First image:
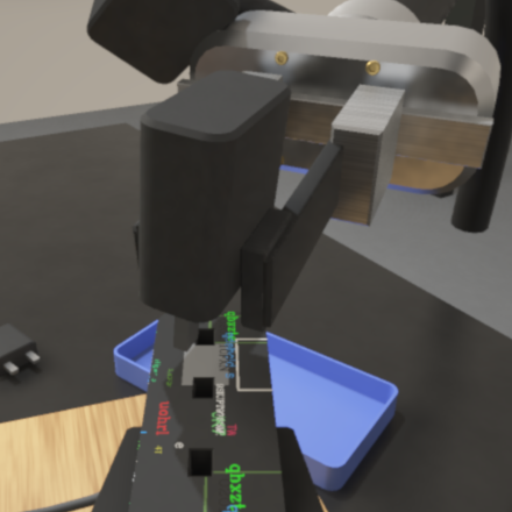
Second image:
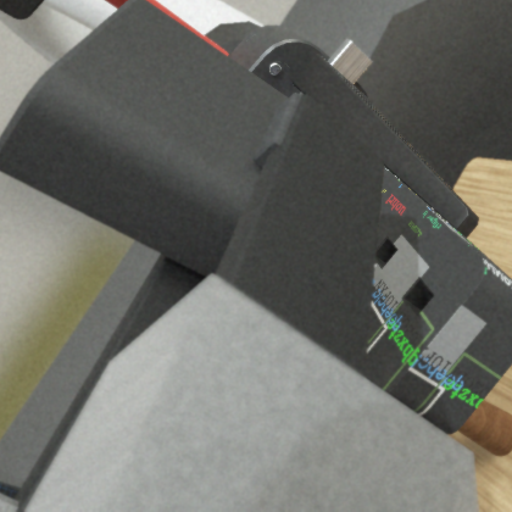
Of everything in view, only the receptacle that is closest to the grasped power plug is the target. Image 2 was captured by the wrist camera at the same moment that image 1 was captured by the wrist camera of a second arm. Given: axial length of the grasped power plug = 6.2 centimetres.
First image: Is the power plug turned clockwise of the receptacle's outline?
Yes.
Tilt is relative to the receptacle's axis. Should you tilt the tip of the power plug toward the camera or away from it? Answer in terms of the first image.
toward
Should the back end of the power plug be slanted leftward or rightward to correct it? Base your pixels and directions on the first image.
It should be slanted leftward.
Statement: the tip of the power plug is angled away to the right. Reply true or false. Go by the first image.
false
